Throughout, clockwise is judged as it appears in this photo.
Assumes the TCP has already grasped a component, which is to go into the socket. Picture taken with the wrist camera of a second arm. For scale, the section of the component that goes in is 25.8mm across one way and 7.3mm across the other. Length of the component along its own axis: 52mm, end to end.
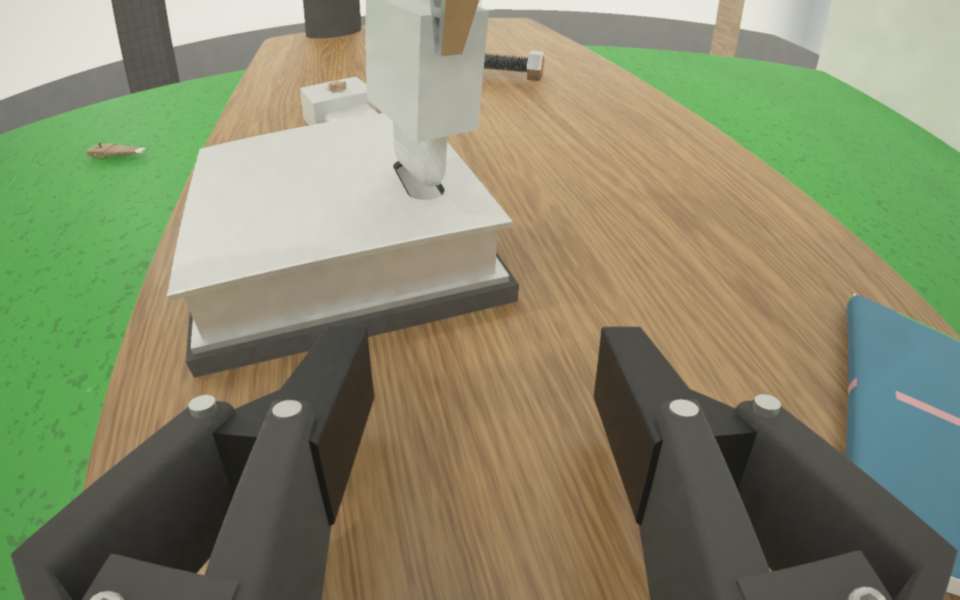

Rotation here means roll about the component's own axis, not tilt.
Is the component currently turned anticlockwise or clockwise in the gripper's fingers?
anticlockwise

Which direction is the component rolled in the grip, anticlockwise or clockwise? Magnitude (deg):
anticlockwise, 8.4°

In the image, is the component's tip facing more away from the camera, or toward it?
away
